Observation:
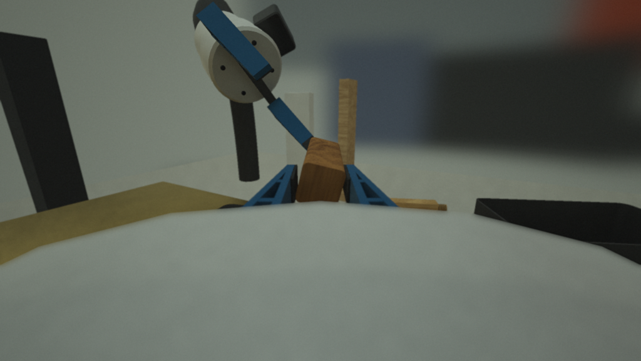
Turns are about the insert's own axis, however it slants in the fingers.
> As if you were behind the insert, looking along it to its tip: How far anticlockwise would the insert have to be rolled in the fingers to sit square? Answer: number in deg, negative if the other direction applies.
14
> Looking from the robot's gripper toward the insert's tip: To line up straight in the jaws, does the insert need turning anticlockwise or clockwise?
anticlockwise
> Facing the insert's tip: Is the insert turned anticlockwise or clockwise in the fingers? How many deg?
14 deg anticlockwise
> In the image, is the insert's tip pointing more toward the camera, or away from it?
away
